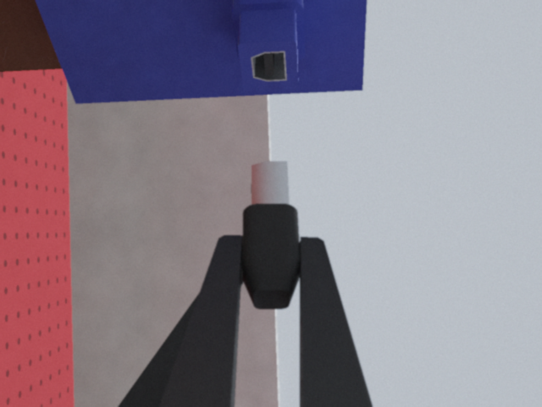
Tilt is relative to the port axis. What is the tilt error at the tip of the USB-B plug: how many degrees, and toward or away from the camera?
2° toward the camera
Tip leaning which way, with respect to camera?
Toward the camera.
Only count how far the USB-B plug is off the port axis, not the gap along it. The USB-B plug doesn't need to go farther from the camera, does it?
Yes, it does.
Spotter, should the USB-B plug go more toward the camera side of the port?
No
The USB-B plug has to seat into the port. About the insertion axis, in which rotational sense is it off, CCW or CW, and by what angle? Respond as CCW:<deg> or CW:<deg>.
CW:5
